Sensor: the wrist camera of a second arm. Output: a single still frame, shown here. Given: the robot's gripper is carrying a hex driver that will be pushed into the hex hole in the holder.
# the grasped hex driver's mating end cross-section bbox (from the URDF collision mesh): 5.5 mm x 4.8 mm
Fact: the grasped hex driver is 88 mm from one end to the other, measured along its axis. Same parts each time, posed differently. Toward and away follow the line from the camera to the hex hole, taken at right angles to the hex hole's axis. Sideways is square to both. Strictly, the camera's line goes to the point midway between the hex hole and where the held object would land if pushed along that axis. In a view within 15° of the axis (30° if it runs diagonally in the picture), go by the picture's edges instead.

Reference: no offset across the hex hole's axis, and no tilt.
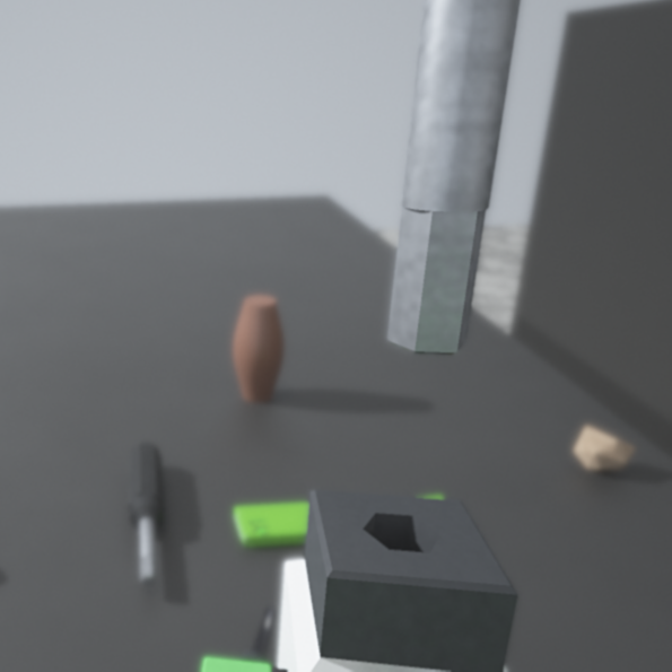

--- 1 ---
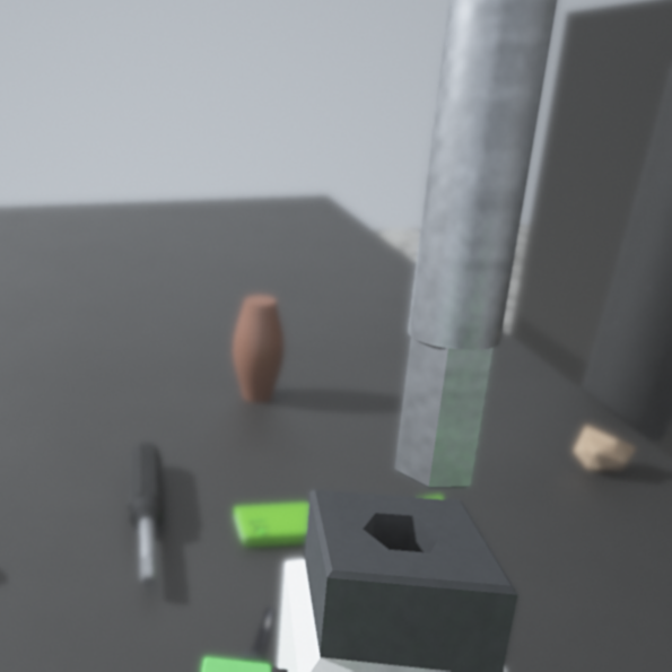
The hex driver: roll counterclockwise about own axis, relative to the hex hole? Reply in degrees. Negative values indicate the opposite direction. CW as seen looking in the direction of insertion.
8.3

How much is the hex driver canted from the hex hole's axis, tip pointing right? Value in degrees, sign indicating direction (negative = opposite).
0.0

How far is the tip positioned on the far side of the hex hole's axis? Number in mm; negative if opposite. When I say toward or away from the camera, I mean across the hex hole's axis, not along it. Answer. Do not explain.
-4

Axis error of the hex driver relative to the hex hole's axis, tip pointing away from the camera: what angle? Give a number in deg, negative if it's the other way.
0.0

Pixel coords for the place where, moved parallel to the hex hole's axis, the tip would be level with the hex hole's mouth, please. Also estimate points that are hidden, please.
(419, 568)

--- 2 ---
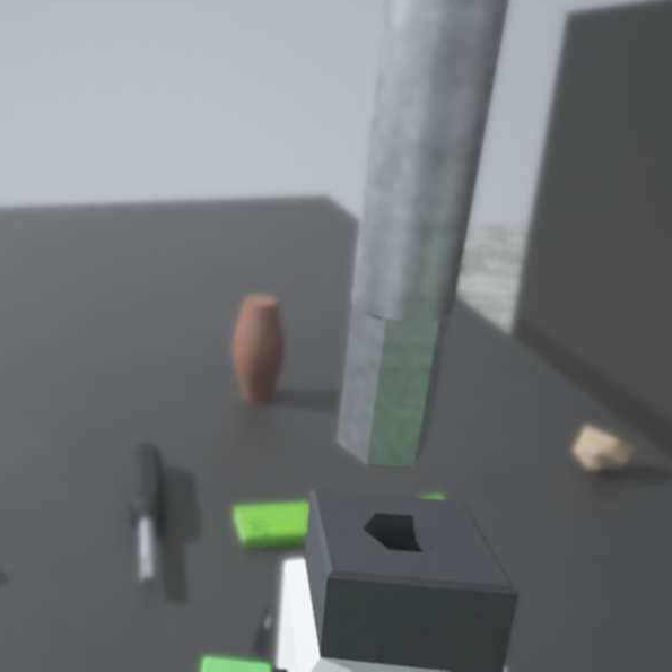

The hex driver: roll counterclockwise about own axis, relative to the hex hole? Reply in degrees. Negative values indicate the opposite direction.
1.7

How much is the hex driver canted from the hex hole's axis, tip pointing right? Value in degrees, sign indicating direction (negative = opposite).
-1.5

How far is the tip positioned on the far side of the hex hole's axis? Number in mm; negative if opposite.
-9

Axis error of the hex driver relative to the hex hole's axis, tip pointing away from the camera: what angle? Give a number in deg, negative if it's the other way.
6.9

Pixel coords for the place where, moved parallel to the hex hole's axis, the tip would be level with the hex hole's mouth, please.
(363, 596)

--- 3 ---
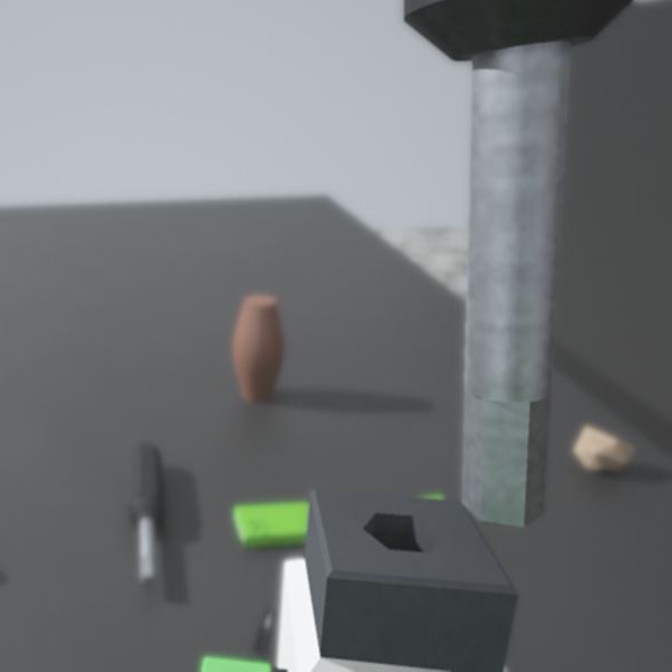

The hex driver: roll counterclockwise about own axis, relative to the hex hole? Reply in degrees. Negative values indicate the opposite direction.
-19.3

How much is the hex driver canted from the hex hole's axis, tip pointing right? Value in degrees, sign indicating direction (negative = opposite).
6.1

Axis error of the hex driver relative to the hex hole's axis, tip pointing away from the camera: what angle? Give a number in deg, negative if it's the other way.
-0.6

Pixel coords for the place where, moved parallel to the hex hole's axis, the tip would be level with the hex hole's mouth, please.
(496, 542)

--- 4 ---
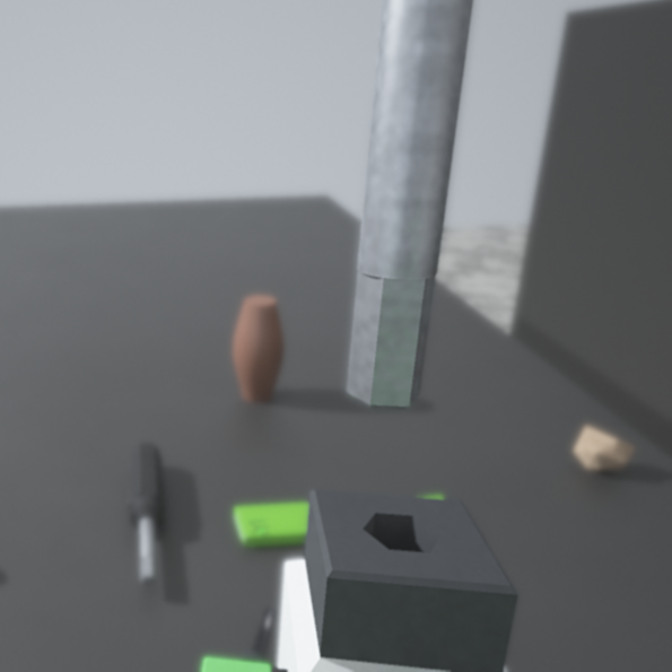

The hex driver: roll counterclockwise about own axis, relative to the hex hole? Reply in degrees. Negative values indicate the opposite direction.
0.0

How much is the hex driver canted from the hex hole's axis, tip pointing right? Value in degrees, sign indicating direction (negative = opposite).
0.0

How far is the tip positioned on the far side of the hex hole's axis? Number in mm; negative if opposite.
1

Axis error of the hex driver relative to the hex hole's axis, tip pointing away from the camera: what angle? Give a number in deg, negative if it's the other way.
0.0

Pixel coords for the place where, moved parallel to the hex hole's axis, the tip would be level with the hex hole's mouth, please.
(368, 518)

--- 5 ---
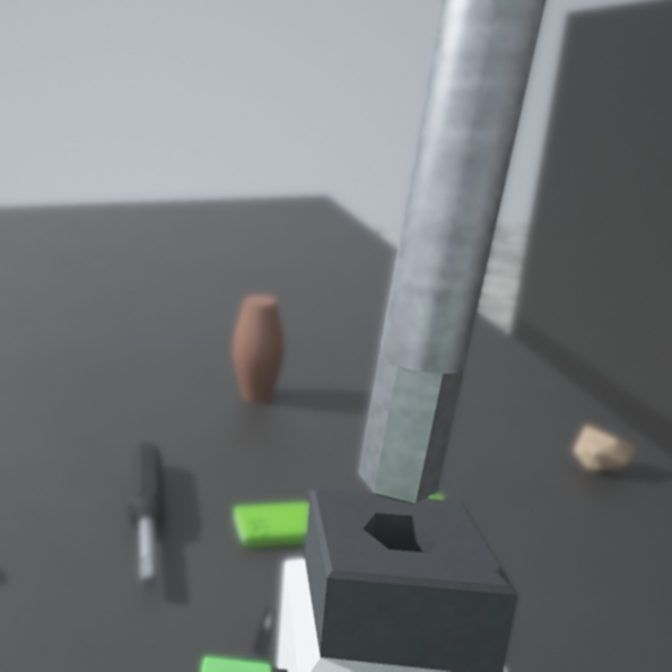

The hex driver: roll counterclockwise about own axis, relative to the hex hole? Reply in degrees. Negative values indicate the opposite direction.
-16.3

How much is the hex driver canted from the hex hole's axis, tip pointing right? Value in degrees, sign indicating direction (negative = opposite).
-3.4

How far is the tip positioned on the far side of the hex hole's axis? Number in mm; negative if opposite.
-3

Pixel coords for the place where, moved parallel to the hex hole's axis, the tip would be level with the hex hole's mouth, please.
(387, 552)

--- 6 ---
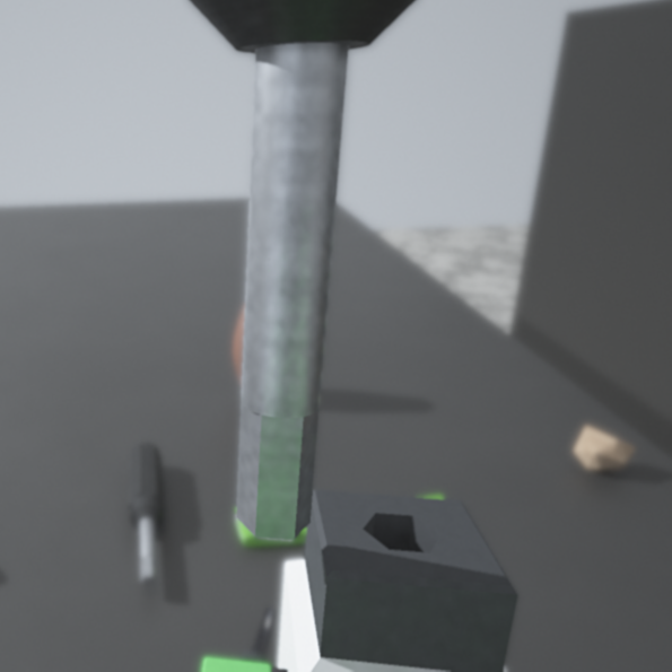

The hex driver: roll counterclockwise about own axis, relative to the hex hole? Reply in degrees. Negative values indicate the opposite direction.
0.3

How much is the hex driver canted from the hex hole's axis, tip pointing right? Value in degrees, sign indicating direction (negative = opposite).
0.1

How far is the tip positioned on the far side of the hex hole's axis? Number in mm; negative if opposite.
-6

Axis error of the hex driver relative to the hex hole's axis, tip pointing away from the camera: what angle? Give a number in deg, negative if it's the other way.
0.2

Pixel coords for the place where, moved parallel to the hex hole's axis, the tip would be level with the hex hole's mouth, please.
(270, 551)
